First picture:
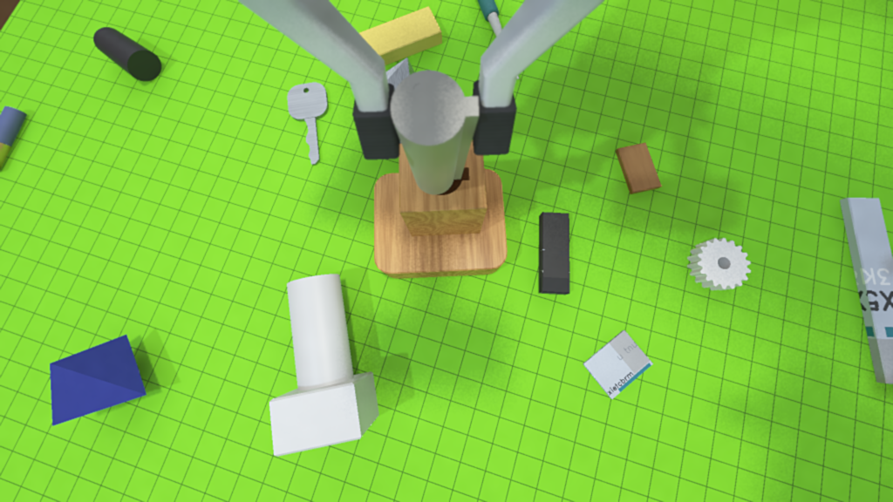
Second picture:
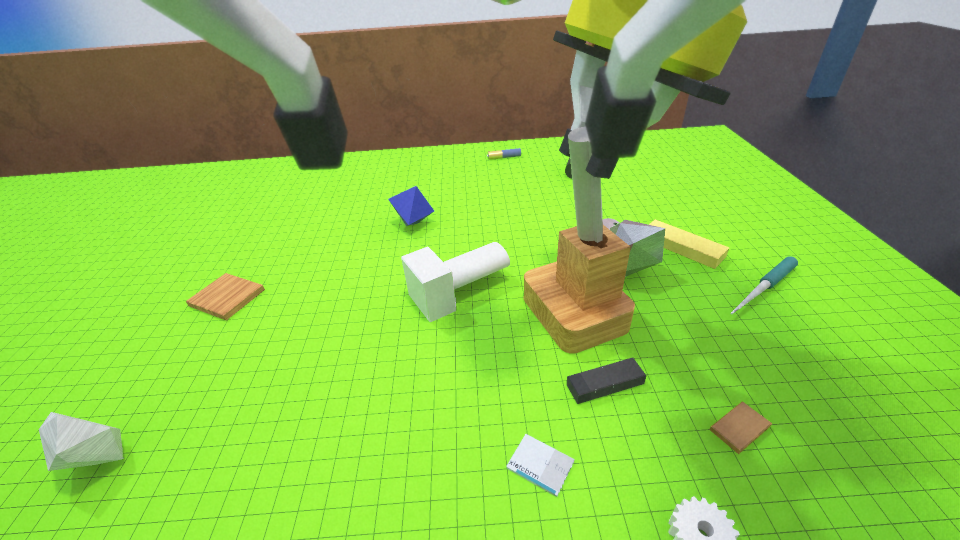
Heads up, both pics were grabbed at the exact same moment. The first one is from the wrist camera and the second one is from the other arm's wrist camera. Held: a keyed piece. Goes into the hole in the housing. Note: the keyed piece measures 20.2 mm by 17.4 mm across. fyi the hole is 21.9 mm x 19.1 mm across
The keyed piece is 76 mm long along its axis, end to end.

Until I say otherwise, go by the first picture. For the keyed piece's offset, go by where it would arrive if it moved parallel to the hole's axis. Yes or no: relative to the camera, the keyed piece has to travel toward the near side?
No
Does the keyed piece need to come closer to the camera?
No.
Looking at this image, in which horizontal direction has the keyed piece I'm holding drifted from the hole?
To the left.
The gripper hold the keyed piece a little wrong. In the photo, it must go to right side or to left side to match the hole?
Right side
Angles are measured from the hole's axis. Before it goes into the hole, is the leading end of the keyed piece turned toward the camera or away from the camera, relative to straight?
away
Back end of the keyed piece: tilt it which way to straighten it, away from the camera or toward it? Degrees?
Away from the camera, 11.5°
